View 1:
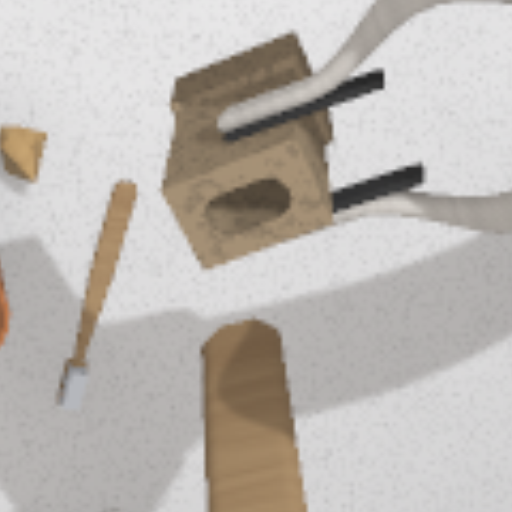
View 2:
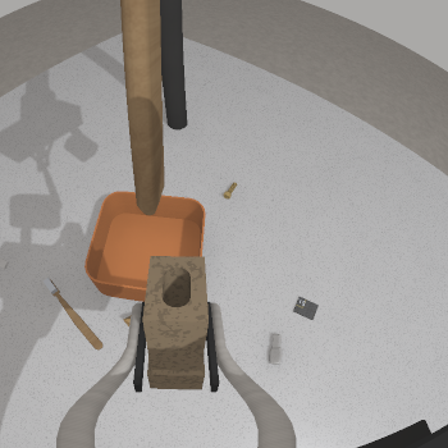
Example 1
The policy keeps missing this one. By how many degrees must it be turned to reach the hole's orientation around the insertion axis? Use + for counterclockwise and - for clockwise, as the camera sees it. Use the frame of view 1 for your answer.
10°
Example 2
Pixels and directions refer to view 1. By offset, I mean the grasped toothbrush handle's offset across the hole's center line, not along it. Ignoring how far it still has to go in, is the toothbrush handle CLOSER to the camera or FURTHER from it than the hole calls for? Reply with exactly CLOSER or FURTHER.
FURTHER
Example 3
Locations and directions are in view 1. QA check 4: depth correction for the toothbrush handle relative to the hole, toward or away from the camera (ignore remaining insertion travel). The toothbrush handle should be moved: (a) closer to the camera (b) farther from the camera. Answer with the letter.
a
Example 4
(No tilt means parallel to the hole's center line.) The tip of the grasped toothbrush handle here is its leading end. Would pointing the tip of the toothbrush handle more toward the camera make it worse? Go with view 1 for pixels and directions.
No
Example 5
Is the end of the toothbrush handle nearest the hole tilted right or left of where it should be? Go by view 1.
left
